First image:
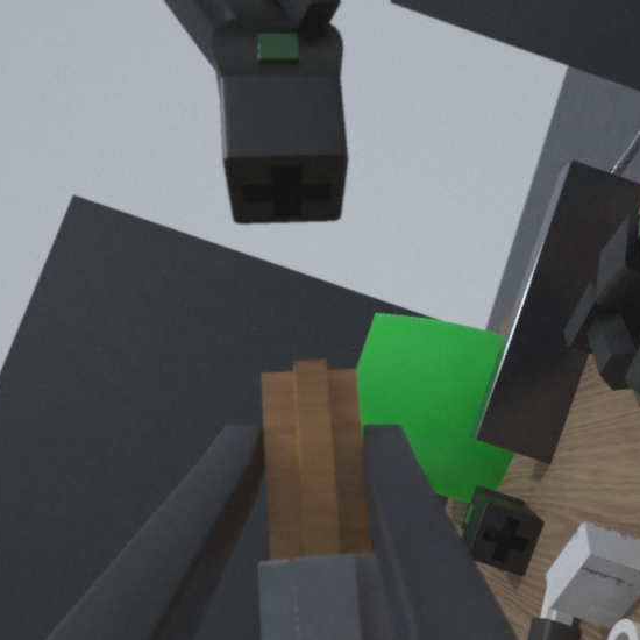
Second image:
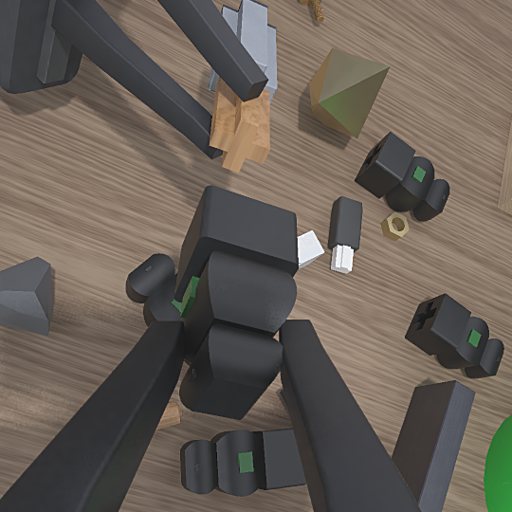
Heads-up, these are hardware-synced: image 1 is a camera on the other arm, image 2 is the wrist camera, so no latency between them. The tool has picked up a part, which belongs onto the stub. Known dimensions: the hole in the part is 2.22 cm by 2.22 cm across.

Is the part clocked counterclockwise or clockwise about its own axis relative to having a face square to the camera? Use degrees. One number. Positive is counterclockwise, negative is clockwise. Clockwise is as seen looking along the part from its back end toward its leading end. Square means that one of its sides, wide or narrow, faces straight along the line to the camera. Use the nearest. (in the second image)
-18
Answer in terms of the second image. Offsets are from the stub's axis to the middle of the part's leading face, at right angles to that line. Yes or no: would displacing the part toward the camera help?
No
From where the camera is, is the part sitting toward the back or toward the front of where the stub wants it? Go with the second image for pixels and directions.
front
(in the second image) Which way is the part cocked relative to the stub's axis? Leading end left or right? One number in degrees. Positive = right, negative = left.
0
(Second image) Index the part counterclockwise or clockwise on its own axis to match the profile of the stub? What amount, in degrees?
counterclockwise, 1 degree
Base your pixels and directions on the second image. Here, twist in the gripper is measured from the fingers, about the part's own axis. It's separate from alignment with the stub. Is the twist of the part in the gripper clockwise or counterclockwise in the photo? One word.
clockwise
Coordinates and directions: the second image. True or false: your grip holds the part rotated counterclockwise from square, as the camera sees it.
False
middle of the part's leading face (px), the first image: [287, 192]
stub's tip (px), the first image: [308, 375]
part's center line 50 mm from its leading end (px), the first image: [275, 27]
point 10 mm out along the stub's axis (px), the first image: [305, 335]
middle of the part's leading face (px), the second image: [237, 232]
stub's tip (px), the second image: [239, 147]
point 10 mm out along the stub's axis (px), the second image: [238, 163]
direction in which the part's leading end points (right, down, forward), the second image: [-0.02, -0.78, 0.62]
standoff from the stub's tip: 0.048 m
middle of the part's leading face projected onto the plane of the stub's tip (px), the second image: [241, 142]
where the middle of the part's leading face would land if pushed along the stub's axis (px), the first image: [298, 376]
